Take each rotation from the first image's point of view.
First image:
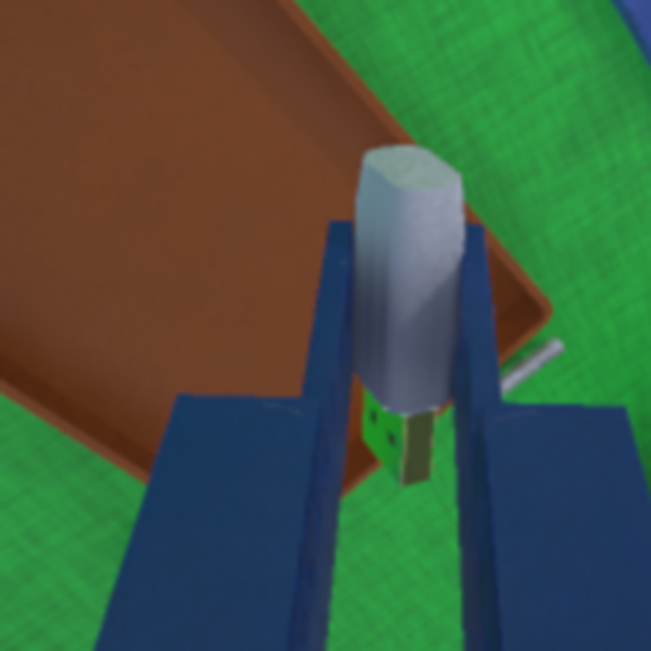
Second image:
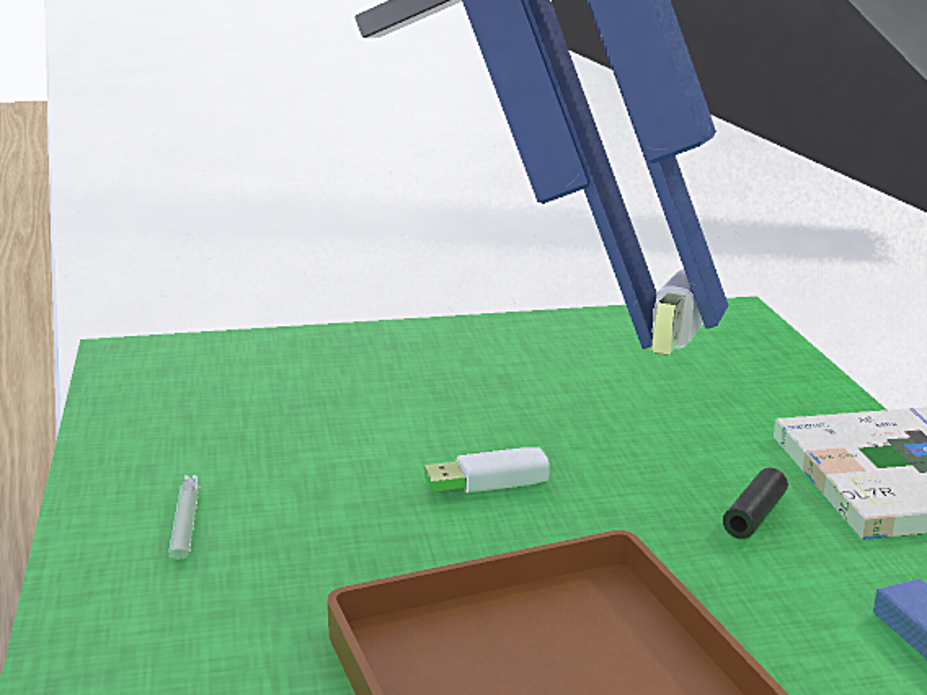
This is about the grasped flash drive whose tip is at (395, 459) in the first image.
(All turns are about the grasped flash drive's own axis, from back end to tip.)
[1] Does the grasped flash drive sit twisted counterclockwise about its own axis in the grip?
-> yes

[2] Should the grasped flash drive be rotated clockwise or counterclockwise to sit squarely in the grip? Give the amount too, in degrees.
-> 27° clockwise
